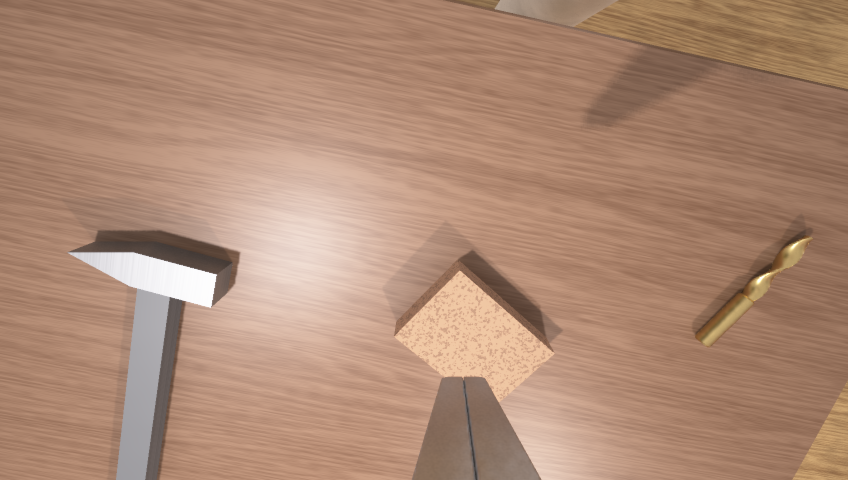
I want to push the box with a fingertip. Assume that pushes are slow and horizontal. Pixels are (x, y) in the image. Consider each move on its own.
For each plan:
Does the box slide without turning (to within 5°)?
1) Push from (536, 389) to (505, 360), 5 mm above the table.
Yes
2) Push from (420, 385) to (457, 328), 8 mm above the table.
No
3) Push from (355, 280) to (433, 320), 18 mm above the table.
Yes
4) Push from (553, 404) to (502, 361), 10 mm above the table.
Yes
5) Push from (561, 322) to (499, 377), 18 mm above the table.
No
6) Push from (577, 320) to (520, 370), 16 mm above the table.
No
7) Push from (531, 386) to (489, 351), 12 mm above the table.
Yes
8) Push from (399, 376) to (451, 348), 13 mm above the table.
Yes
